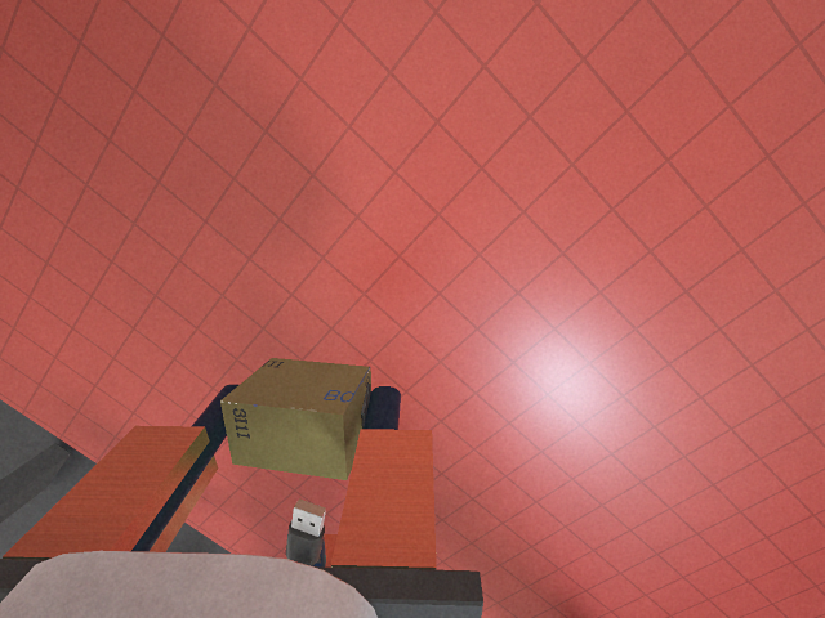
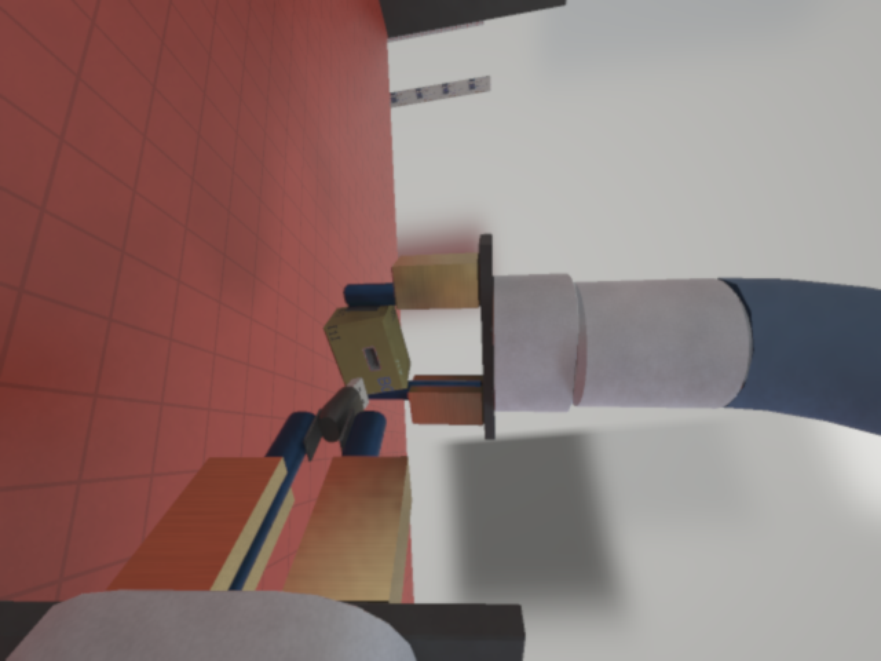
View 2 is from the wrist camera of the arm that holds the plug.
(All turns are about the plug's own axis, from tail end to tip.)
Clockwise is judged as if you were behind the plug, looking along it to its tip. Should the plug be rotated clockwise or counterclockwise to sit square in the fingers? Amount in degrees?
clockwise, 11°
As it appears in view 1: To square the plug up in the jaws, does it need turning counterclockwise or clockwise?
counterclockwise
